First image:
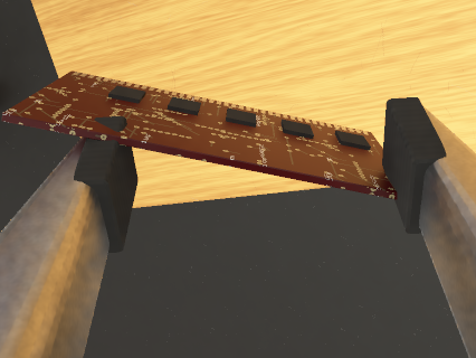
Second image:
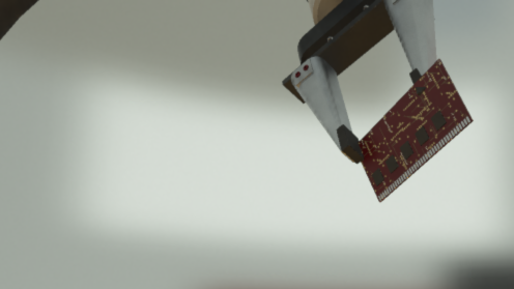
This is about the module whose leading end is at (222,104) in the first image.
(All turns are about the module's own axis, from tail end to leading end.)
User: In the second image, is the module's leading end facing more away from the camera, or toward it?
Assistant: toward

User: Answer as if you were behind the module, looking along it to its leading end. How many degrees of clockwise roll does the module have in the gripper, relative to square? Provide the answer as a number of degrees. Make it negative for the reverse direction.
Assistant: 16

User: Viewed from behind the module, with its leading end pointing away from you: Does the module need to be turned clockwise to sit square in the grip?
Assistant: no

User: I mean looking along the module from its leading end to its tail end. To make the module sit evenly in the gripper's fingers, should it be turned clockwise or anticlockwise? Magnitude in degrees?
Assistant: clockwise, 16°

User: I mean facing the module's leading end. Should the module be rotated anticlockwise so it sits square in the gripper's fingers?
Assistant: no
